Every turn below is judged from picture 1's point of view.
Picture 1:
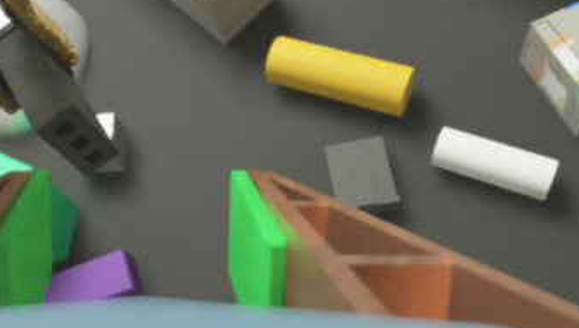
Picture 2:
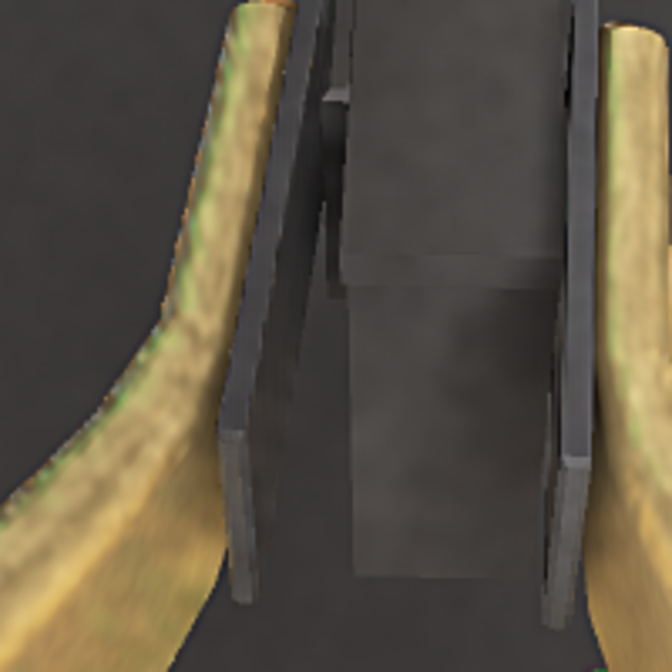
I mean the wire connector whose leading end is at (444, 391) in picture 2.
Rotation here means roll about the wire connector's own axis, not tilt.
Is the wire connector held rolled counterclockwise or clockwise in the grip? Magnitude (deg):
4° clockwise
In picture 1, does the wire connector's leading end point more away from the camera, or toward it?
toward
